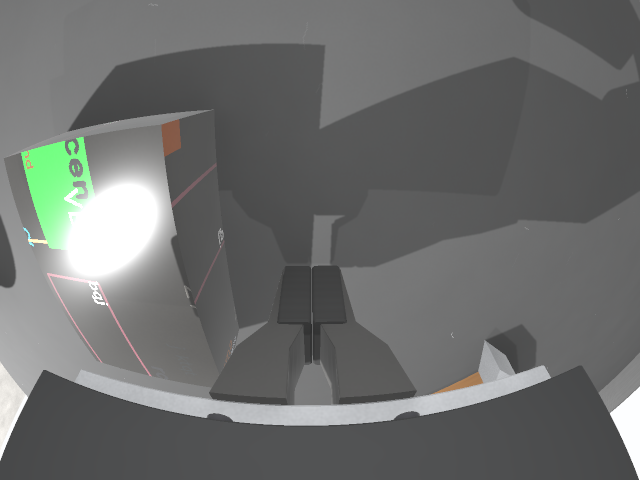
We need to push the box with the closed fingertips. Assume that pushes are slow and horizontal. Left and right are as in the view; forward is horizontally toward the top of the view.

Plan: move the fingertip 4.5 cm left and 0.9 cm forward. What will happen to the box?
It slides along with almost no turn.

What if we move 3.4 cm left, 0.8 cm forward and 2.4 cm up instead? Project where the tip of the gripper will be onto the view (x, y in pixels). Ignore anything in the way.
(179, 325)

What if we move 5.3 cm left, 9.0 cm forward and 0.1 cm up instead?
(110, 13)
